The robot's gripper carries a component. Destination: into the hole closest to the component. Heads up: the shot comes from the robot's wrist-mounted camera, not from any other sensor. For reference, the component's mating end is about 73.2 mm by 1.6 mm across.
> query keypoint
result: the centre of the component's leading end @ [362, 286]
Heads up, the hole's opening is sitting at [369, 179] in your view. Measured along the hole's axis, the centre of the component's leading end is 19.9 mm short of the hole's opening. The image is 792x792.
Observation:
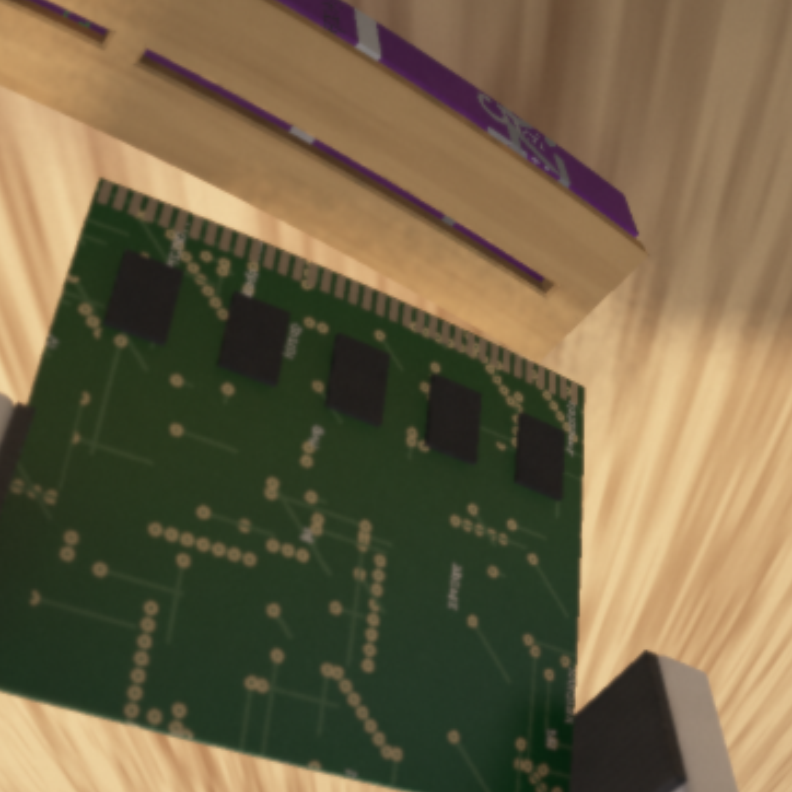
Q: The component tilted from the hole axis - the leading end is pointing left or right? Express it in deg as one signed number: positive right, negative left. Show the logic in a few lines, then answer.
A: Leading end at [362, 286]
50 mm back along its center line: [312, 649]
If it were straight, that would be at [438, 581]
The difference has a component of 148.7 px left
At about 9.65 px/mm, that's 148.7 / 9.65 = 15.4 mm
Its rear end leans asin(15.4 / 50) = 18° that way, so its leading end points right
Answer: 18
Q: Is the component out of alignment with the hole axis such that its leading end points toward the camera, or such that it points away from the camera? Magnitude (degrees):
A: Toward, 13 degrees
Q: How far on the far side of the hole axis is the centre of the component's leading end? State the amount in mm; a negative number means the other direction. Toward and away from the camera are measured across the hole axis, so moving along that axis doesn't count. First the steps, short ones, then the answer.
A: Leading end at [362, 286], hole at [369, 179]
Gap along the axis ≈ 19.9 mm
Pushed straight in, it lands at [341, 209]
Its miss has a component of 21.9 px away from the camera
Scale that way ≈ 5.87 px/mm
Offset = 21.9 / 5.87 = 3.7 mm
Answer: 3.7
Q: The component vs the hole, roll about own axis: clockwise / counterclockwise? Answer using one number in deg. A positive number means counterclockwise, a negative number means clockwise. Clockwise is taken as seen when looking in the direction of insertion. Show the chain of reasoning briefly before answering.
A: Across its leading end, its midline runs from [109, 184] to [573, 384]
Matched to the hole, that would run from [125, 161] to [550, 396]
So it's rolled about 8° counterclockwise
Answer: 8
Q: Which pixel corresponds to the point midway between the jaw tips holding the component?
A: [324, 604]
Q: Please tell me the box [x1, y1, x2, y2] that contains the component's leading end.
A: [107, 180, 576, 386]
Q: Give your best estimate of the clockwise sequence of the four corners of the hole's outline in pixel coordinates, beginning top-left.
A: [153, 53], [551, 283], [542, 292], [144, 66]
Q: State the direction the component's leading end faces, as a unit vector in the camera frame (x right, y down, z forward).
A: [0.13, -0.93, 0.34]
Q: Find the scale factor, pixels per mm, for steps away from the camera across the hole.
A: 5.9
